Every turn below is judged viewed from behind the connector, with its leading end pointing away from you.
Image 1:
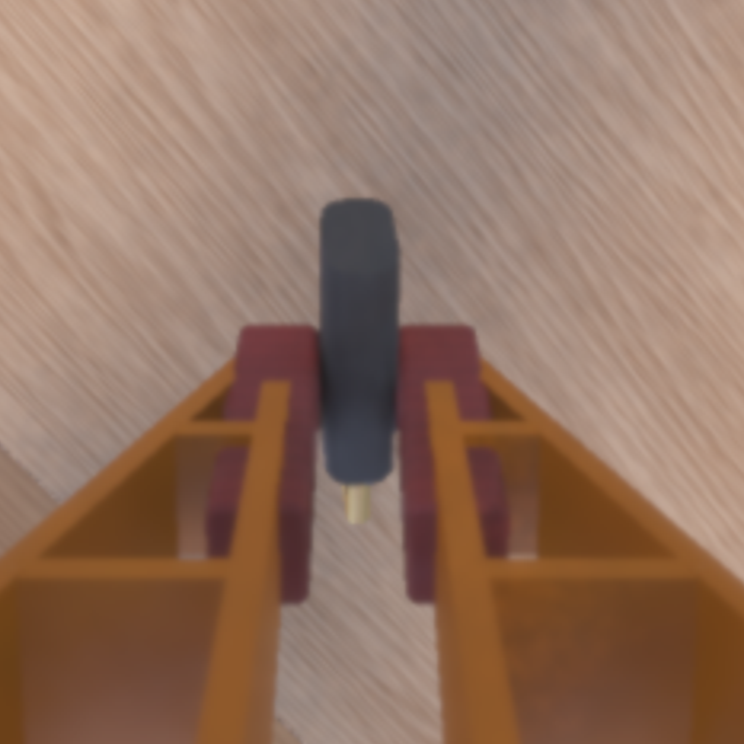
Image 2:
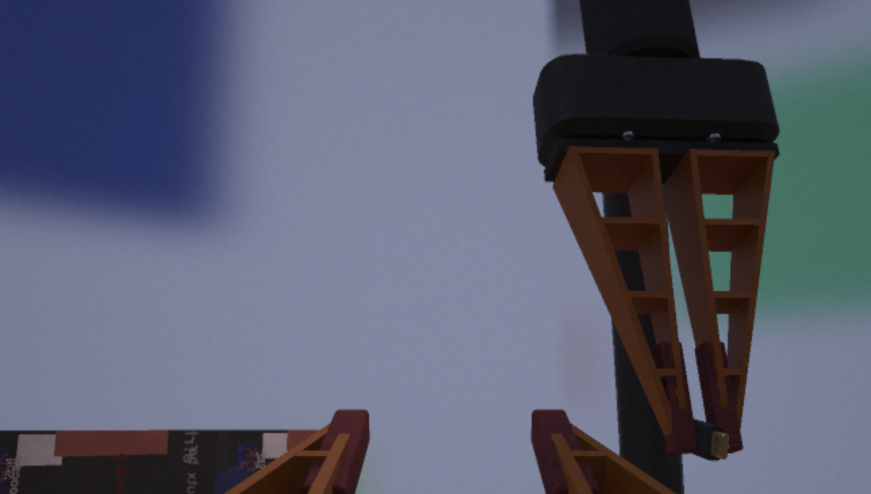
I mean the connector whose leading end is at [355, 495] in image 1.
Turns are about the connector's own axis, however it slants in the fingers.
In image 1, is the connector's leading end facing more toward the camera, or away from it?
away
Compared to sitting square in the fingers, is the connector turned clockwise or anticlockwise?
anticlockwise
